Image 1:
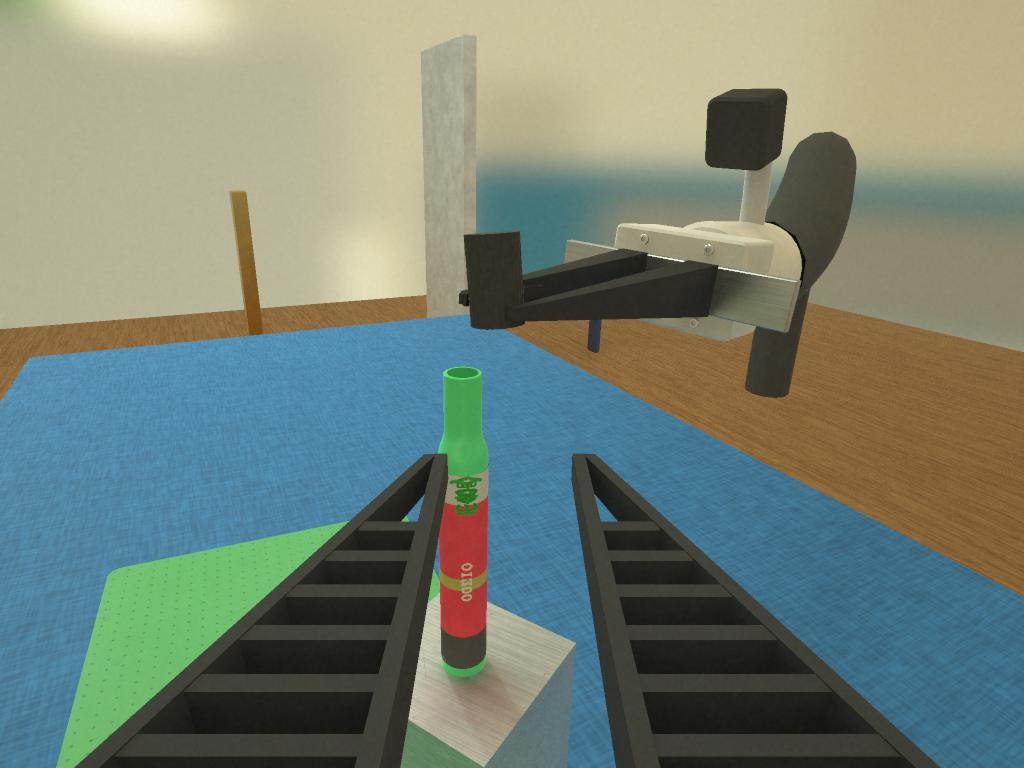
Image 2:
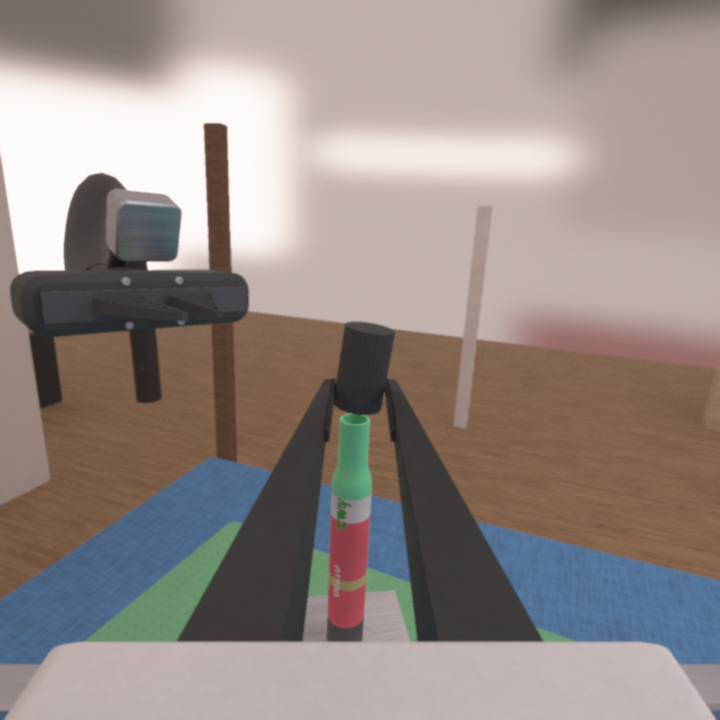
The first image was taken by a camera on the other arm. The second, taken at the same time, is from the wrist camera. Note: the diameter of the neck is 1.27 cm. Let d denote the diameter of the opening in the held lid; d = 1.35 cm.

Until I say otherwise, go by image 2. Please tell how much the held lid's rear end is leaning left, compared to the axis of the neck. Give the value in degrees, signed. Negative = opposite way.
-7
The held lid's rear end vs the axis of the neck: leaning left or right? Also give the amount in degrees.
right, 7°
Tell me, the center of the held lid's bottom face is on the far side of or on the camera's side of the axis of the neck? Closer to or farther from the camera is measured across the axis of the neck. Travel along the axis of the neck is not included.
camera's side
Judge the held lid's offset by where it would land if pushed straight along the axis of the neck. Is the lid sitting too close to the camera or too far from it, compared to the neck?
Too close
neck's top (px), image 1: (462, 372)
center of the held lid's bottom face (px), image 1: (498, 324)
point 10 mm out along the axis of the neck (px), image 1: (462, 343)
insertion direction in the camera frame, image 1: [-0.02, 0.94, 0.34]
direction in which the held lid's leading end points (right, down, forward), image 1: [0.06, 0.96, 0.27]
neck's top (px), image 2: (354, 419)
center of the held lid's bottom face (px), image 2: (356, 405)
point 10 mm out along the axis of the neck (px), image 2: (355, 396)
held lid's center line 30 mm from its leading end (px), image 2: (370, 328)
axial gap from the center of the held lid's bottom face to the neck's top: 13.0 mm
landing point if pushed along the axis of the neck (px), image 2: (355, 436)
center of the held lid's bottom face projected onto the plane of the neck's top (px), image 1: (497, 361)
